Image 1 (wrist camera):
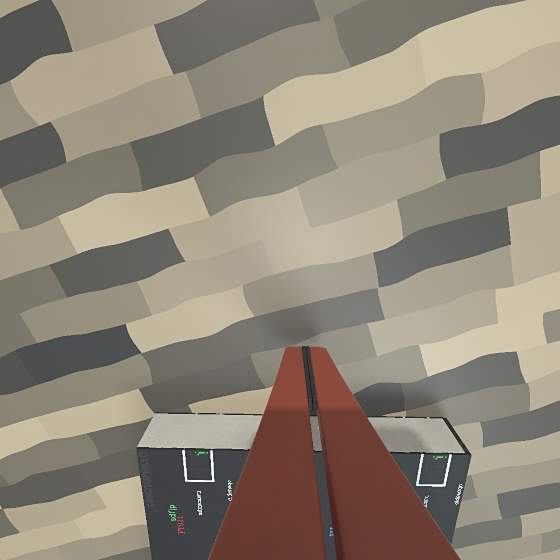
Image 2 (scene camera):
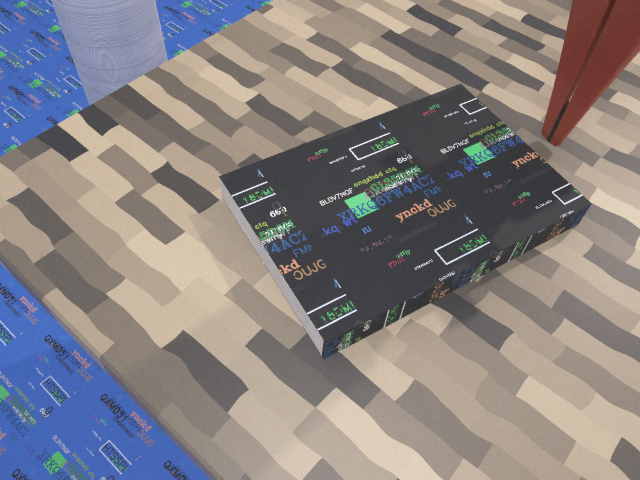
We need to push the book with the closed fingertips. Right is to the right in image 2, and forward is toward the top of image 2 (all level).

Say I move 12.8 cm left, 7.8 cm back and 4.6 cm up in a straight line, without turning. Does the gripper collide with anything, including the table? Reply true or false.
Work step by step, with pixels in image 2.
Path of the gripper's tip: (549, 140) to (388, 171)
Height above the table: 0.4 cm to 5.0 cm
After 3.4 cm, a finger hits the book at (525, 142).
Answer: true
